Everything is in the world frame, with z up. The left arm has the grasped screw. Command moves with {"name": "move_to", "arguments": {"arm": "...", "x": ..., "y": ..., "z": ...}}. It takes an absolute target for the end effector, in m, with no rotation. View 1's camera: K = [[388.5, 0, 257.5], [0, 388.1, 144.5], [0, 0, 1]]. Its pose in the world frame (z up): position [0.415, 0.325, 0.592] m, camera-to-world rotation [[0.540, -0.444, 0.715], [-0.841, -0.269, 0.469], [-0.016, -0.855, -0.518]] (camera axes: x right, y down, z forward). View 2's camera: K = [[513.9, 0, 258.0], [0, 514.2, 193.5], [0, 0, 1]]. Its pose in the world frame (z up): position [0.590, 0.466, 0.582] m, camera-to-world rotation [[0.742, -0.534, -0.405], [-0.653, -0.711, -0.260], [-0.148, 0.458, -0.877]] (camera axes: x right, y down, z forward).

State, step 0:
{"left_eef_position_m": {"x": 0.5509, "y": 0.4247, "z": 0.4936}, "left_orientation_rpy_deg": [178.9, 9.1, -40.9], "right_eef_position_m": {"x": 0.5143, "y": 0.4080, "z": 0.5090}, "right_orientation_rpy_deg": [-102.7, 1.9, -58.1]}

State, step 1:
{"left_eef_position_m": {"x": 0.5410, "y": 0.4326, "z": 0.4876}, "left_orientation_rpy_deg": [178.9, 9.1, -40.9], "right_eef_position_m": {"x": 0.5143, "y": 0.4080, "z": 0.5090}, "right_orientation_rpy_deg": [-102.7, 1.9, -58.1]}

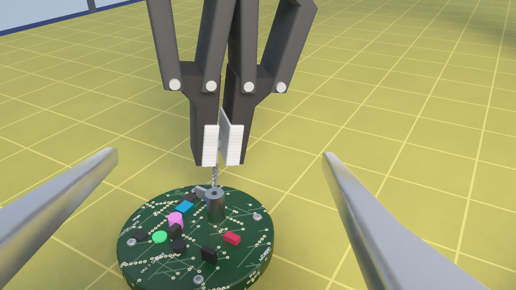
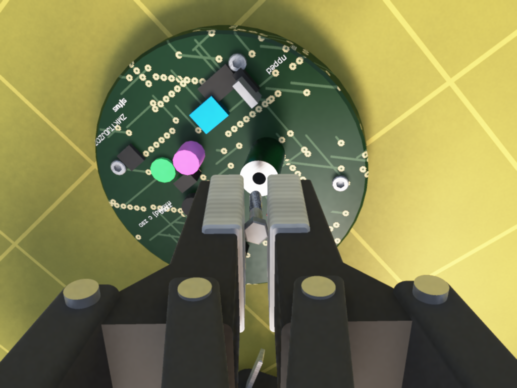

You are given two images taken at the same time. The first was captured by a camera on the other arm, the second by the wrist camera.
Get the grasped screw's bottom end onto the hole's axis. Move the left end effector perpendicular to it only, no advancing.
{"name": "move_to", "arguments": {"arm": "left", "x": 0.5423, "y": 0.4341, "z": 0.4876}}
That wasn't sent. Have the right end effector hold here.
{"name": "move_to", "arguments": {"arm": "right", "x": 0.5143, "y": 0.4080, "z": 0.5090}}
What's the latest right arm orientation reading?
[-102.7, 1.9, -58.1]
